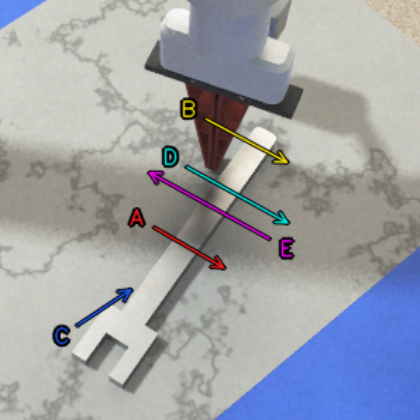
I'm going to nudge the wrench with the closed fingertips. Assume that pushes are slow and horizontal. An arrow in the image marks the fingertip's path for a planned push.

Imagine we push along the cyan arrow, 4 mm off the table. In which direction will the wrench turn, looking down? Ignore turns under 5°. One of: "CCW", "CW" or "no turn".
CW
